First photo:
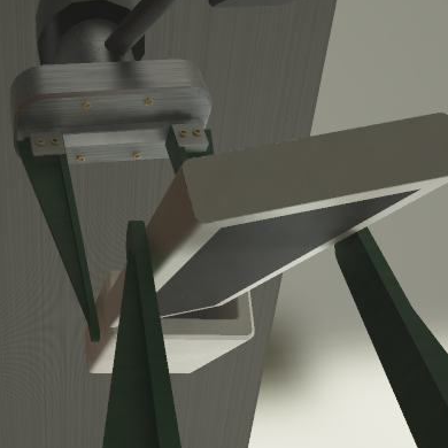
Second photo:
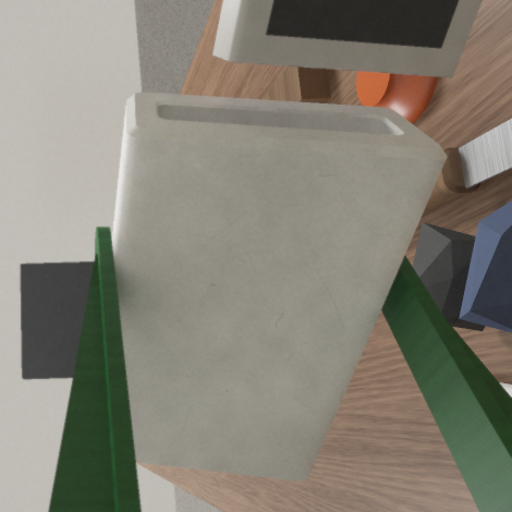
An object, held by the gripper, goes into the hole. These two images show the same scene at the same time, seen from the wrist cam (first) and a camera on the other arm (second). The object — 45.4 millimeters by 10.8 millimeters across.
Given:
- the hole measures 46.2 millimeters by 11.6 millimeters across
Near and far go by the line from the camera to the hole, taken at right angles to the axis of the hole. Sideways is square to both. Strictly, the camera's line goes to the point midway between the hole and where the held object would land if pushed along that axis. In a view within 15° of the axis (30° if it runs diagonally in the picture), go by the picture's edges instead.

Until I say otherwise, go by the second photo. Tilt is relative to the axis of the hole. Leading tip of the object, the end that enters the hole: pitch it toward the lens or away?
Away
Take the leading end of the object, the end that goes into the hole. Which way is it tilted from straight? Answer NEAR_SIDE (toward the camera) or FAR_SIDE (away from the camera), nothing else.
NEAR_SIDE
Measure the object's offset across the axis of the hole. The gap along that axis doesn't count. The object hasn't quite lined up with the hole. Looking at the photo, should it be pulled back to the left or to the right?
It should be pulled back to the left.
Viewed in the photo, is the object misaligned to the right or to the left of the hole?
Right
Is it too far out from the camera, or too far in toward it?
Too far out from the camera, 4.8 mm.
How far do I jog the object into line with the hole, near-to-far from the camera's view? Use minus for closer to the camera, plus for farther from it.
-4.8 mm
